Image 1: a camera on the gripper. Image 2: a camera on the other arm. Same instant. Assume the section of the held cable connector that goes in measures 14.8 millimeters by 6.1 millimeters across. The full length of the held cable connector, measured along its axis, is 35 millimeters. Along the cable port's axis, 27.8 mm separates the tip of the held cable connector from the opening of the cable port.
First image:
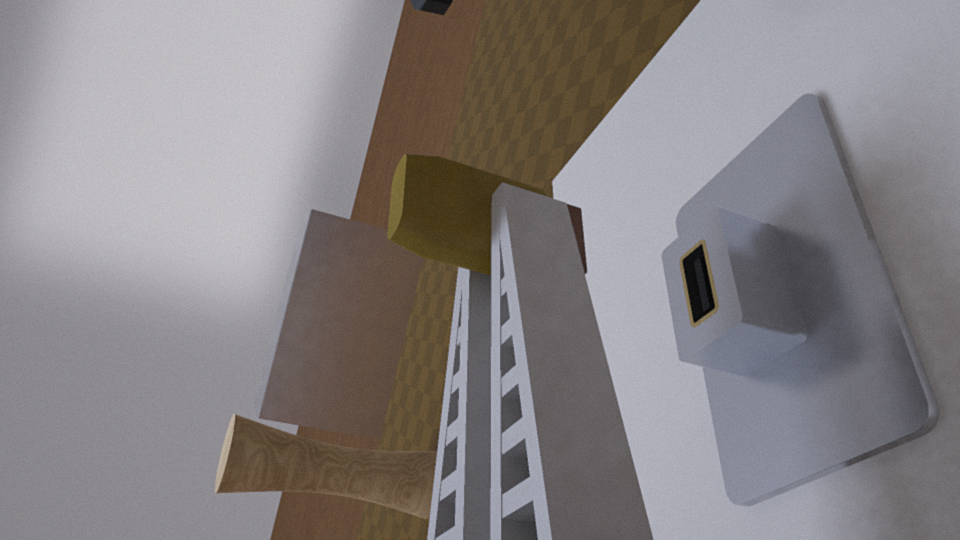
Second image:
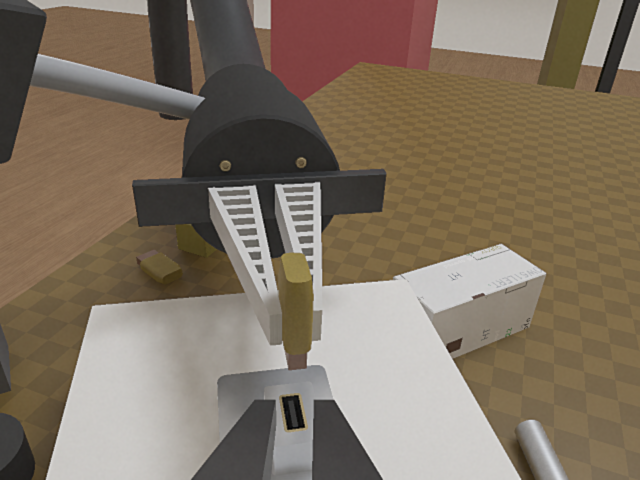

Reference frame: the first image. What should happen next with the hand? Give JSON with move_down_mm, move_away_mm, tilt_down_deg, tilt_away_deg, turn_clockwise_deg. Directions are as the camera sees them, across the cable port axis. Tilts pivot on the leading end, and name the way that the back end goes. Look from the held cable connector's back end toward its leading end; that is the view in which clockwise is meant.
{"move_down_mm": -0.2, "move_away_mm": 0.1, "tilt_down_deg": 0, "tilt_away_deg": 0, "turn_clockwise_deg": 0}
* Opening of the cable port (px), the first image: (698, 283)
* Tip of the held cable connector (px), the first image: (576, 248)
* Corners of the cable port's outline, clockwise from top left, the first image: (682, 260), (702, 243), (715, 308), (694, 323)
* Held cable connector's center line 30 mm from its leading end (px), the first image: (424, 204)
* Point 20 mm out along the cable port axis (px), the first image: (612, 257)
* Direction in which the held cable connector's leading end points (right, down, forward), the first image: [0.91, 0.24, 0.35]
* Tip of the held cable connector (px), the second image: (294, 354)
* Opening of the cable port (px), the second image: (293, 412)
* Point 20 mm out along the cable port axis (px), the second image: (293, 371)
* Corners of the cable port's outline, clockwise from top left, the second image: (281, 396), (298, 394), (305, 428), (287, 430)
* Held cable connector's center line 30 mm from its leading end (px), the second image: (295, 280)
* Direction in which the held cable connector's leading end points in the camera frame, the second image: [-0.04, 0.85, 0.52]
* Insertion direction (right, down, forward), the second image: [-0.04, 0.85, 0.52]
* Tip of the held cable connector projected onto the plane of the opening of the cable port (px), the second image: (293, 411)
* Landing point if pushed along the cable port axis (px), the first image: (698, 283)
